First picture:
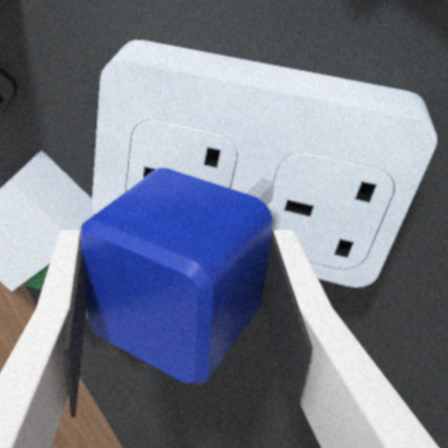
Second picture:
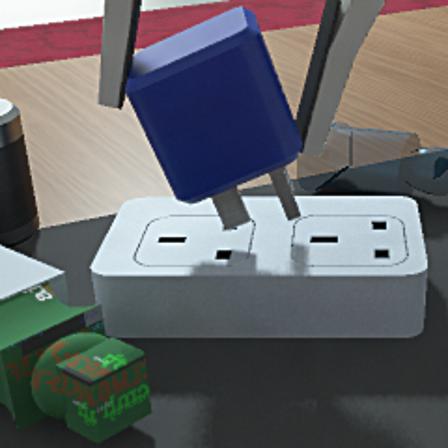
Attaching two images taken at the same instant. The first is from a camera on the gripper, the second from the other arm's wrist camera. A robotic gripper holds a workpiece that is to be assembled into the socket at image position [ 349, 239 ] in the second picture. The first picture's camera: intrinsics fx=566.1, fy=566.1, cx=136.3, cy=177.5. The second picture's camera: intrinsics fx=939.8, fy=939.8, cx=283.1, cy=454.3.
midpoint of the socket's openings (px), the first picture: [323, 213]
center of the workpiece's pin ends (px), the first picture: [236, 209]
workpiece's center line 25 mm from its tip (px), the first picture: [194, 251]
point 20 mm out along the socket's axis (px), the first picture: [323, 253]
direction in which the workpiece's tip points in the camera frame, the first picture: [0.58, -0.42, 0.69]
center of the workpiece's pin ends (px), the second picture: [261, 215]
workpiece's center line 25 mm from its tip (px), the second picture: [228, 137]
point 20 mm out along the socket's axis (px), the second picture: [350, 174]
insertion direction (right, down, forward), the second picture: [0.02, 0.81, 0.58]
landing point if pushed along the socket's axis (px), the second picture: [262, 240]
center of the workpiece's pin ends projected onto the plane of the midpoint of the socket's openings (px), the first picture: [239, 195]
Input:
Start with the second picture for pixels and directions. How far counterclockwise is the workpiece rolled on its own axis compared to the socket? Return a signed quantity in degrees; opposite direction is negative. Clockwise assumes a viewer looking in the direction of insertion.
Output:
+8
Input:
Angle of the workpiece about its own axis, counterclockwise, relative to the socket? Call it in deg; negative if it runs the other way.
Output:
+8
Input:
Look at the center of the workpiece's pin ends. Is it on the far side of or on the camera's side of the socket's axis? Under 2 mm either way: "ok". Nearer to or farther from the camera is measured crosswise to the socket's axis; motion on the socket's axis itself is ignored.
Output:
ok
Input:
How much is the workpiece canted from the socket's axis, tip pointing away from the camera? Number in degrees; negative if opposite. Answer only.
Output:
+1
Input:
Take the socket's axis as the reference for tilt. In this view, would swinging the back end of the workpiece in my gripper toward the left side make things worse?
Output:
Yes
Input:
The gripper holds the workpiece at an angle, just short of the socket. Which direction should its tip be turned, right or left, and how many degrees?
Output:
Left, 20 degrees
